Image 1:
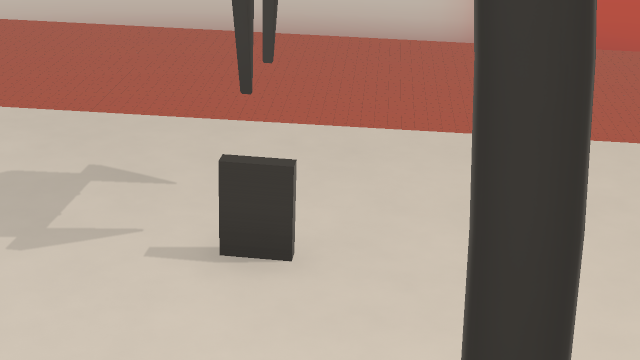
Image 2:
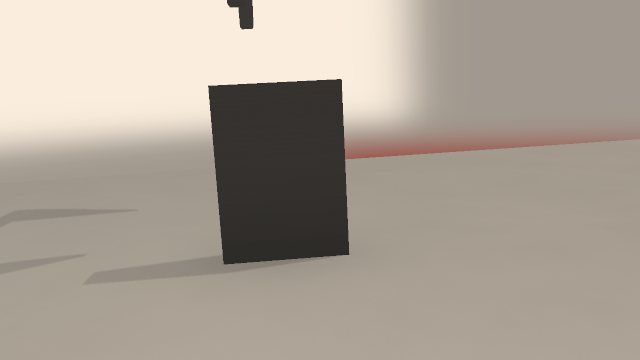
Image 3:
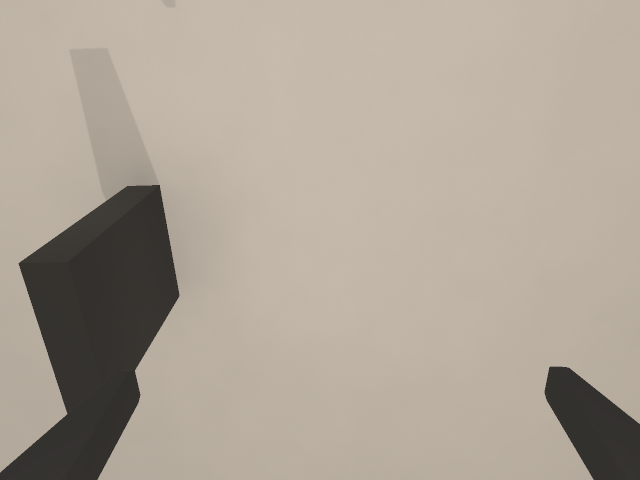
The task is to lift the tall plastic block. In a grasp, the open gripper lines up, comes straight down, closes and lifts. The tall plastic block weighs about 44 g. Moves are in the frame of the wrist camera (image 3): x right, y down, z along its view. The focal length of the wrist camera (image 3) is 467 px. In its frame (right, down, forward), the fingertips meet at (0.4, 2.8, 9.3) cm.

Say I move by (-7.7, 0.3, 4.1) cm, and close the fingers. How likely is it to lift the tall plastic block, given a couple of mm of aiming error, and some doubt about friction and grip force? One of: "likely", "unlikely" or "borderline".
borderline

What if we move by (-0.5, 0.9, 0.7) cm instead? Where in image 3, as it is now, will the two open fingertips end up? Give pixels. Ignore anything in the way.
(128, 414) and (507, 412)

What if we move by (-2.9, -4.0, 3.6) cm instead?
(81, 200) and (374, 193)
